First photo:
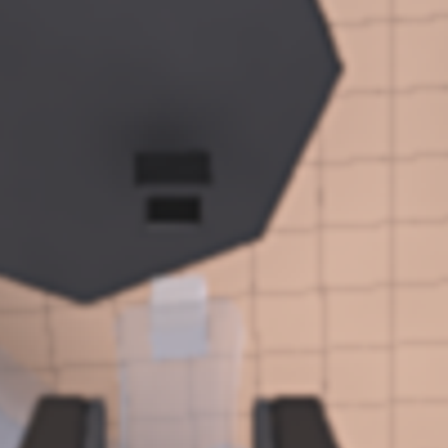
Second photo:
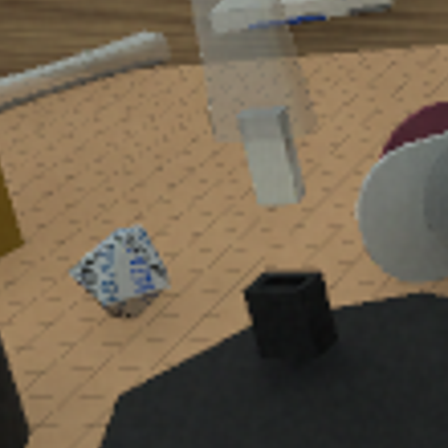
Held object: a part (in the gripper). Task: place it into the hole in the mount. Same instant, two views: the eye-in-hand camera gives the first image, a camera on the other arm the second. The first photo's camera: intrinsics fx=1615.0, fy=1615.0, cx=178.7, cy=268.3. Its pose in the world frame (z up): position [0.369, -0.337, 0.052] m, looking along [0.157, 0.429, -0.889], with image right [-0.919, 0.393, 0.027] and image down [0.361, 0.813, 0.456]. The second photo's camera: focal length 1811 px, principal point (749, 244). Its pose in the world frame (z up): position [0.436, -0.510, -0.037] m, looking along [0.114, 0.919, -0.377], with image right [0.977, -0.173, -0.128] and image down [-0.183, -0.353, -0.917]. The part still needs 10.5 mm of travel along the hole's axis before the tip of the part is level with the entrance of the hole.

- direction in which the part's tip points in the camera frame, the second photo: [0.11, 0.90, 0.41]

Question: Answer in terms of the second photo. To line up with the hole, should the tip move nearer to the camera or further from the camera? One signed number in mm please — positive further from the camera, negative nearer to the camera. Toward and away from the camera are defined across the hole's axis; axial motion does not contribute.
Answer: -5.0

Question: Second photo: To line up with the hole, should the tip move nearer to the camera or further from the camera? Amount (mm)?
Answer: nearer, 5.0 mm
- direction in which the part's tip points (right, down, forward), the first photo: [0.00, -0.43, 0.90]
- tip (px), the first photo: (179, 290)
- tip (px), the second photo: (282, 200)
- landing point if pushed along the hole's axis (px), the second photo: (298, 264)
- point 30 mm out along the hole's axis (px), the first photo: (181, 327)

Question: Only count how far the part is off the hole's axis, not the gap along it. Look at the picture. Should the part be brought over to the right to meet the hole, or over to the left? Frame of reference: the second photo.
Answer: left
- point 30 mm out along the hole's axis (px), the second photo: (234, 86)
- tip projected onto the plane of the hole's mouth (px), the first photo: (176, 251)
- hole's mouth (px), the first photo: (174, 211)
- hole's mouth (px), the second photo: (282, 280)
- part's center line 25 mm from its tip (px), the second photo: (244, 39)
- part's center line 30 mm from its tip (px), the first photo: (179, 414)

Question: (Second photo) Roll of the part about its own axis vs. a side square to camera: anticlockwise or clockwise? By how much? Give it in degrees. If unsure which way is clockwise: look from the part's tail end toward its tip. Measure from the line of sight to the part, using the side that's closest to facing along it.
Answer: Hard to tell from this view: somewhere between 59 deg clockwise and 17 deg clockwise. I'd look again from closer, or from another side.
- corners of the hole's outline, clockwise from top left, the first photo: (147, 197), (200, 197), (200, 225), (148, 225)

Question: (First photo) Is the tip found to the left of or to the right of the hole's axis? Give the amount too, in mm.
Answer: 0.0 mm

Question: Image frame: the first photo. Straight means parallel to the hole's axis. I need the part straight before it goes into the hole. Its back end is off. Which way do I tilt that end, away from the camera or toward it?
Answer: Away from the camera.

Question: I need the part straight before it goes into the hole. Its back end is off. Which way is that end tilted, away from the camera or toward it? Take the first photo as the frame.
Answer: Toward the camera.

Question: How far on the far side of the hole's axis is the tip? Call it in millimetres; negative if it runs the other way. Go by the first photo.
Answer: 5.7
